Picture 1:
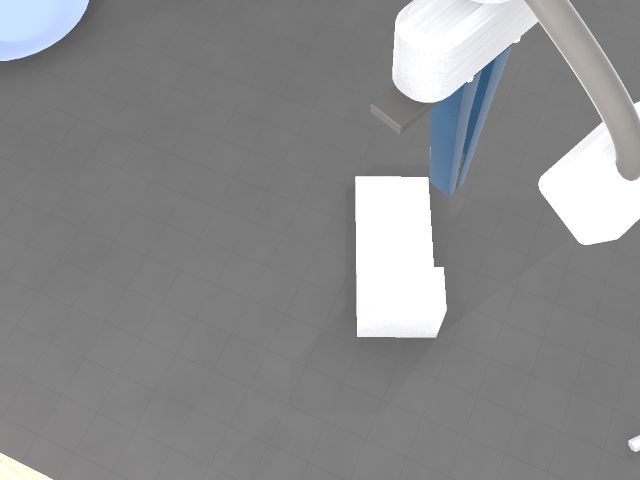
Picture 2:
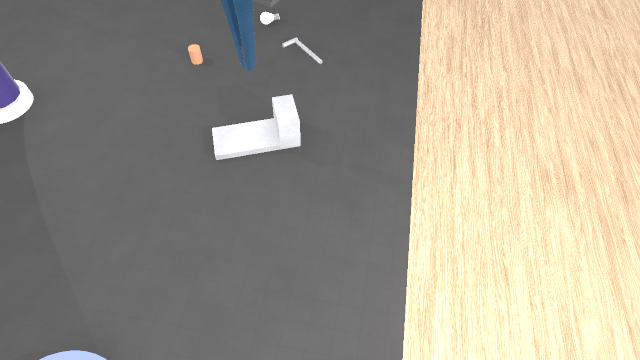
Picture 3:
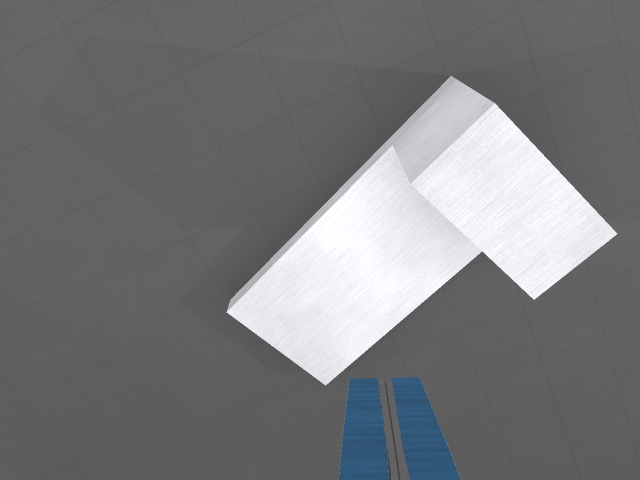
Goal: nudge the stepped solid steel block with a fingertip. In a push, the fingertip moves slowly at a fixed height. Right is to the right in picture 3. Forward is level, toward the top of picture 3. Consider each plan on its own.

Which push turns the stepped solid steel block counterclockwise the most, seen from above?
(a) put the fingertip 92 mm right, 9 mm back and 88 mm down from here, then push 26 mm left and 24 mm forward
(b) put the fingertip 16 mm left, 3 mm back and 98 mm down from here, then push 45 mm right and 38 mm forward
(a)

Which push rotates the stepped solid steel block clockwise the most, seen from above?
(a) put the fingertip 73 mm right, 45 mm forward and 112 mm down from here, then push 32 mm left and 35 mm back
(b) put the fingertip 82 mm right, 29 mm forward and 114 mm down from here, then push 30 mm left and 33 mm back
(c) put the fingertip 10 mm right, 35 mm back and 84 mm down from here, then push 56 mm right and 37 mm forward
(b)

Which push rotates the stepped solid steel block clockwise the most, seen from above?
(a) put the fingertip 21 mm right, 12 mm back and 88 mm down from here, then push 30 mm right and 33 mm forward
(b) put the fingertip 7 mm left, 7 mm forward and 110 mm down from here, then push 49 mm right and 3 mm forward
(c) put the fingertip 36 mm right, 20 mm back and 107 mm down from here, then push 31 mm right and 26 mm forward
(b)

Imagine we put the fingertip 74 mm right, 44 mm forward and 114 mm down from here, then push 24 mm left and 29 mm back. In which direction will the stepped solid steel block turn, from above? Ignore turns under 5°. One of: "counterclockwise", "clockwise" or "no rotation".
no rotation

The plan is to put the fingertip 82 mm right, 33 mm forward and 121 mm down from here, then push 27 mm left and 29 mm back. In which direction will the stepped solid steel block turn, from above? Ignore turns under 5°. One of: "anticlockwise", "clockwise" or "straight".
clockwise

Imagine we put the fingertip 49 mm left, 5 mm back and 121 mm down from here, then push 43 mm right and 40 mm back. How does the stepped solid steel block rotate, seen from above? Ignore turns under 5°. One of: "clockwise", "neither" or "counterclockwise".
counterclockwise

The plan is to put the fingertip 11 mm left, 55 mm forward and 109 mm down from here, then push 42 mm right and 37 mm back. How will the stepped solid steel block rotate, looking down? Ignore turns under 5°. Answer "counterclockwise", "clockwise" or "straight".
clockwise

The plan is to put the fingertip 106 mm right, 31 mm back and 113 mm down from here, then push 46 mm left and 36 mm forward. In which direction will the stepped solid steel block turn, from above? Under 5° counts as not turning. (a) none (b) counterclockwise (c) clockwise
b

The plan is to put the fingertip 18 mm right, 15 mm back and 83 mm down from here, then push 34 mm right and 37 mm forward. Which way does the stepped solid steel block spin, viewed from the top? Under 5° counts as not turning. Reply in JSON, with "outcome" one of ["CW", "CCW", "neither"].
{"outcome": "neither"}

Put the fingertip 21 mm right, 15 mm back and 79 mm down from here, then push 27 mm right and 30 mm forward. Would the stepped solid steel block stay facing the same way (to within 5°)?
Yes.

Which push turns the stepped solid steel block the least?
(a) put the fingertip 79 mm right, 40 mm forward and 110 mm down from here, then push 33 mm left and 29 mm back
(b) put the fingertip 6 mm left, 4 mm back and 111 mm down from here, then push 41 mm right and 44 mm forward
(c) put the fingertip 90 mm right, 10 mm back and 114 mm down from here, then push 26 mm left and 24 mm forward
(a)
